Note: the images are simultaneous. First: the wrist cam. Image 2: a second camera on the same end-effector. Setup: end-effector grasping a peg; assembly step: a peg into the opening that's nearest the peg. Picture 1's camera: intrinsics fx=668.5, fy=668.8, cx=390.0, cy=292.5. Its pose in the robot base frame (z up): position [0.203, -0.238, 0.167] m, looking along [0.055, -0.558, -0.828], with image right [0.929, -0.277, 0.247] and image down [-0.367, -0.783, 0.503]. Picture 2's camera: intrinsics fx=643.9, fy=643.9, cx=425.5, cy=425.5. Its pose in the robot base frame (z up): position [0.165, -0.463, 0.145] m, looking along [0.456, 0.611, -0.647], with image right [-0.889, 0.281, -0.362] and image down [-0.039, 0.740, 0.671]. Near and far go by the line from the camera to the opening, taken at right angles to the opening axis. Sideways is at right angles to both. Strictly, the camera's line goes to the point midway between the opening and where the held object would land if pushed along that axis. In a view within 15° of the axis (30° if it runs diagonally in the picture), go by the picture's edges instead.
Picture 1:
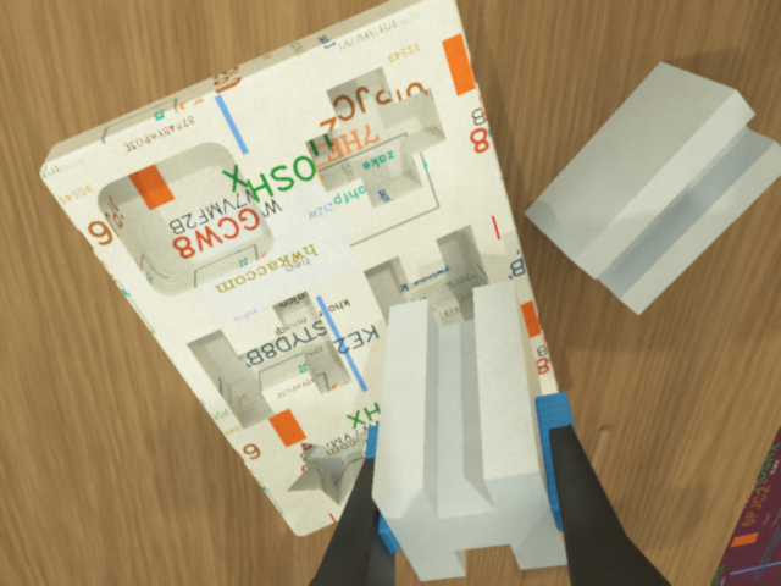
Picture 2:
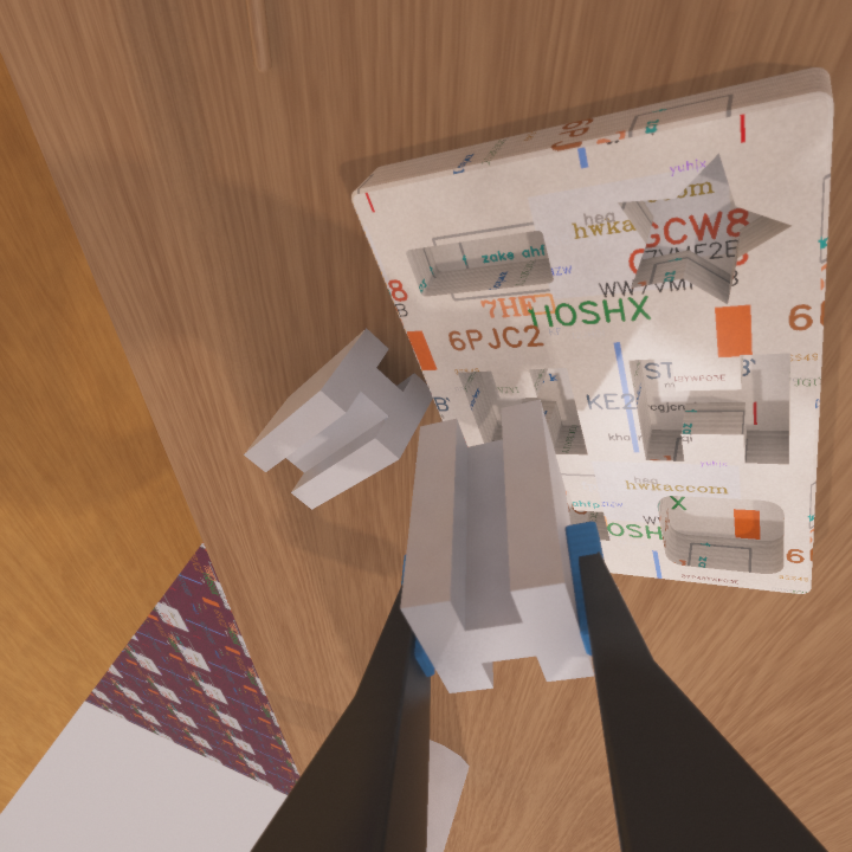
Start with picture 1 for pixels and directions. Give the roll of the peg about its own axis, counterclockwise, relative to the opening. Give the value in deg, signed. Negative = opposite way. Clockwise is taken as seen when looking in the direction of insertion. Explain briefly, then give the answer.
Across its tip, its midline runs from (408, 350) to (526, 326)
Matched to the opening, that would run from (408, 350) to (526, 326)
So it's rolled about 0°
Answer: 0

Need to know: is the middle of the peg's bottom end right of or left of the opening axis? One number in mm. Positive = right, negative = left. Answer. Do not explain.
1.0

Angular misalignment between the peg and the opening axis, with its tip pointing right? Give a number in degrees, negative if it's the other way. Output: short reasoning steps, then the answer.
Tip at (466, 338)
50 mm back along its center line: (473, 508)
If it were straight, that would be at (553, 482)
The difference has a component of 83.1 px left
At about 5.08 px/mm, that's 83.1 / 5.08 = 16.4 mm
Its back end leans asin(16.4 / 50) = 19° that way, so its tip points right
Answer: 19
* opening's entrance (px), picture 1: (433, 292)
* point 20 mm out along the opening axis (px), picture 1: (457, 331)
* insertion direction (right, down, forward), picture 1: [-0.25, -0.50, 0.83]
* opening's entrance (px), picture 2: (523, 414)
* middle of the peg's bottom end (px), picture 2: (494, 458)
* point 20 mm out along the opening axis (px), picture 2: (503, 463)
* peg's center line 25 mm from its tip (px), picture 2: (497, 529)
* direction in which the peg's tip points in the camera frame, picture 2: [0.06, -0.62, 0.78]
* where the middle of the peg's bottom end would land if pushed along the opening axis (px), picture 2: (516, 406)
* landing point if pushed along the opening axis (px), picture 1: (441, 297)
